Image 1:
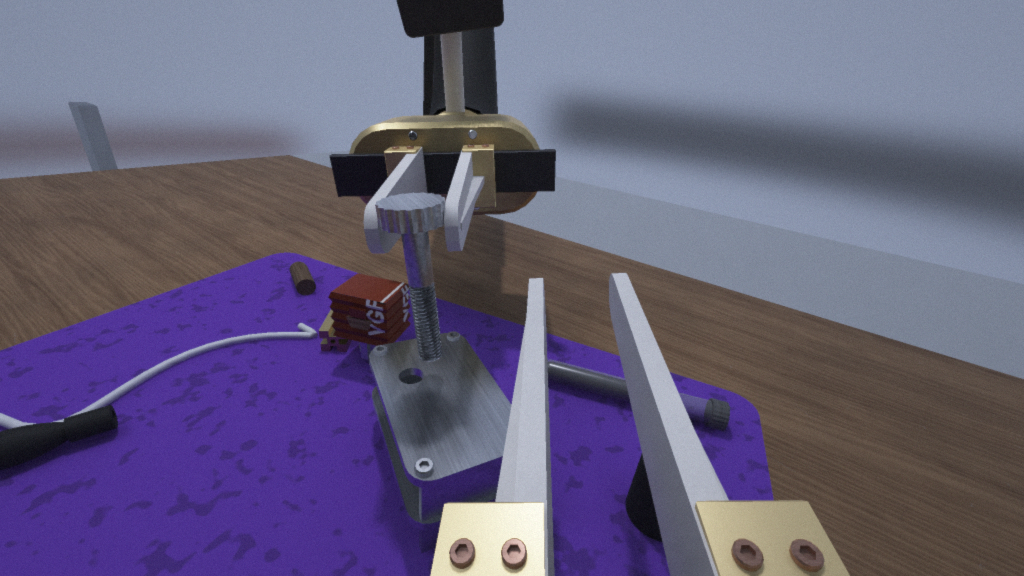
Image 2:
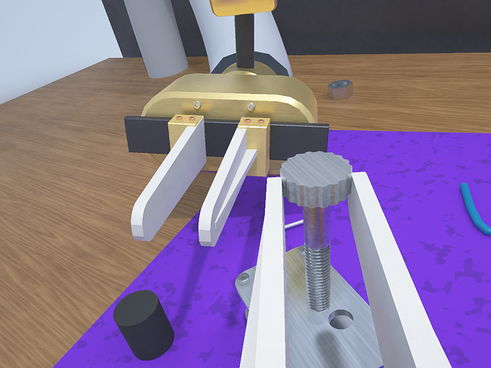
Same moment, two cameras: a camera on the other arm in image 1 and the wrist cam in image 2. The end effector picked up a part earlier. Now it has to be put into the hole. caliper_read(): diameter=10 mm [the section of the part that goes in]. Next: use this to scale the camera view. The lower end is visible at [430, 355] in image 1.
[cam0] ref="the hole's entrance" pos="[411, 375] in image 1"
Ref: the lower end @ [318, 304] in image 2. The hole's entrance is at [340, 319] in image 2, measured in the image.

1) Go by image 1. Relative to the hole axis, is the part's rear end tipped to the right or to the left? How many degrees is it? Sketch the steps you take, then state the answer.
Lower end at [430, 355]
50 mm back along its center line: [416, 244]
If it were straight, that would be at [432, 245]
The difference has a component of 16.0 px to the left
At about 2.78 px/mm, that's 16.0 / 2.78 = 5.8 mm
Its rear end leans asin(5.8 / 50) = 7° that way, so its lower end points to the right
So: 7° left
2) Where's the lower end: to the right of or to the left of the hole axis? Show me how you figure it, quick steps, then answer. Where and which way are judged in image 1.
Lower end at [430, 355], hole at [411, 375]
Gap along the axis ≈ 11.3 mm
Pushed straight in, it lands at [430, 376]
Its miss has a component of 19.2 px to the right
Scale that way ≈ 2.36 px/mm
Offset = 19.2 / 2.36 = 8.1 mm
So: right
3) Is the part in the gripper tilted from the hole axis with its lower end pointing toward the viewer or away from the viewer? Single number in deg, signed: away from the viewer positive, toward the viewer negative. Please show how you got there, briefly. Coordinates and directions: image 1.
Lower end at [430, 355]
50 mm back along its center line: [416, 244]
If it were straight, that would be at [432, 245]
The difference has a component of 1.3 px away from the viewer
At about 1.01 px/mm, that's 1.3 / 1.01 = 1.3 mm
Its rear end leans asin(1.3 / 50) = 1° that way, so its lower end points toward the viewer
So: -1
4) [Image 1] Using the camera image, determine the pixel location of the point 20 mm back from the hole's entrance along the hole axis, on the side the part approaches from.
[410, 337]
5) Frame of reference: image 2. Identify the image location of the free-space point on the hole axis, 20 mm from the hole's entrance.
[335, 286]
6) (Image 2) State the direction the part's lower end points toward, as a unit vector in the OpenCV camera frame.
[0.10, 0.84, 0.54]
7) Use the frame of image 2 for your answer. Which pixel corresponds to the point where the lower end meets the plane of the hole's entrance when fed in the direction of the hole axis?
[321, 321]
